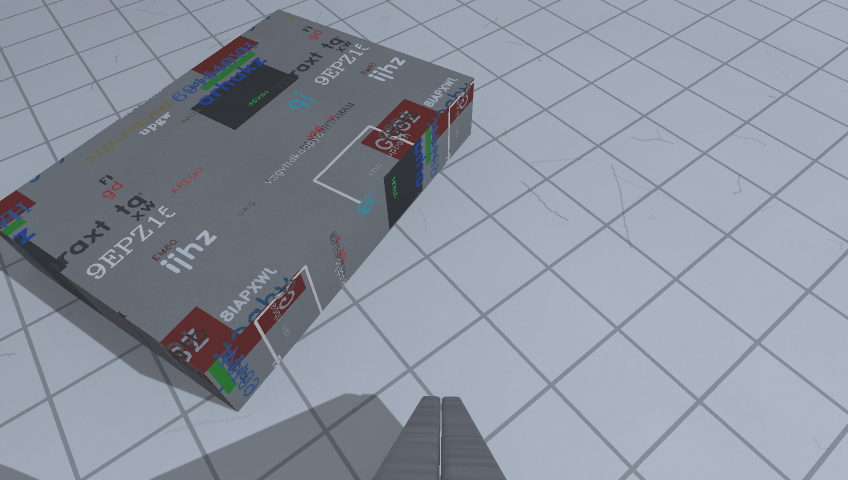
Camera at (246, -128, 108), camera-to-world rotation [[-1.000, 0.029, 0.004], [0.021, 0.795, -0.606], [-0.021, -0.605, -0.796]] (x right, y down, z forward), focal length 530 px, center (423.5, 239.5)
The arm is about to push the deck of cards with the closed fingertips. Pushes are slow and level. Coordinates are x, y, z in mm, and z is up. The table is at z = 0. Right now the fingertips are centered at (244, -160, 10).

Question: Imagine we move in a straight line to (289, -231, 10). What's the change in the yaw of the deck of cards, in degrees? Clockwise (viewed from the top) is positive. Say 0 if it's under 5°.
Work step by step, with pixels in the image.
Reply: The push goes from (440, 425) to (261, 159).
In the image, it goes mostly up.
The center of mass is at (262, 168).
The push's line passes through the center of mass.
Pushing up, through the center of mass, slides it with almost no turn.
Answer: 0
